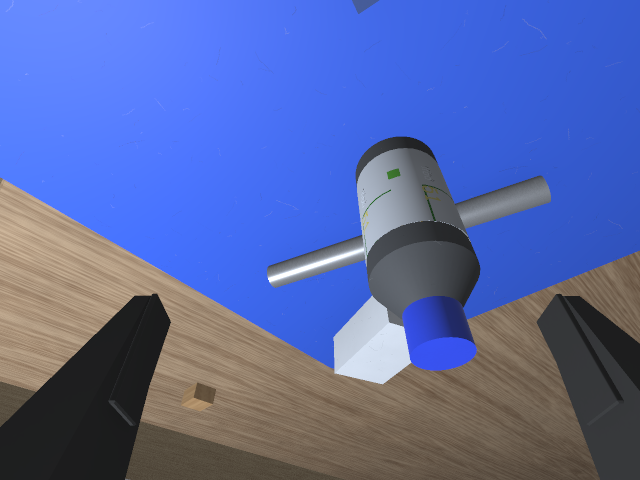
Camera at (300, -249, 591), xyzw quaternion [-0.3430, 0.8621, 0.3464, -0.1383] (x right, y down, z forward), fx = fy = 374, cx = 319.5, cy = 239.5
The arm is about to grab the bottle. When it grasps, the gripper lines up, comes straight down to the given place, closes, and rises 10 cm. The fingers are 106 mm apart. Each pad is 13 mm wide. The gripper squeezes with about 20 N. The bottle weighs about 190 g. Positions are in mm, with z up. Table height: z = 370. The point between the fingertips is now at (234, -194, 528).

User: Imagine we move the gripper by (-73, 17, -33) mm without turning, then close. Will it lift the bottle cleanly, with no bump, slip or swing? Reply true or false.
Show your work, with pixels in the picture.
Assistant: Open fingertips: (316, 328) and (547, 328)
Their height above the table: 125 mm
Way in: clear.
The fingers overlap it by 14 mm from their tips.
Width at the pads: 27 mm
Once gripped, the pads press on it head-on.
Weight: about 190 g
Center of mass: (410, 228), 1 mm horizontally from the middle of where it's gripped
The pads can hold that.
Answer: true

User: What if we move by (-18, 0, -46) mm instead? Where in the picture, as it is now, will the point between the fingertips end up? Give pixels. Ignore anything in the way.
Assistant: (378, 229)

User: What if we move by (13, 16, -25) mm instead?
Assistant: (287, 250)

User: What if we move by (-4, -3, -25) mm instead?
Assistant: (364, 244)

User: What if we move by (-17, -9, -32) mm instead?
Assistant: (401, 240)
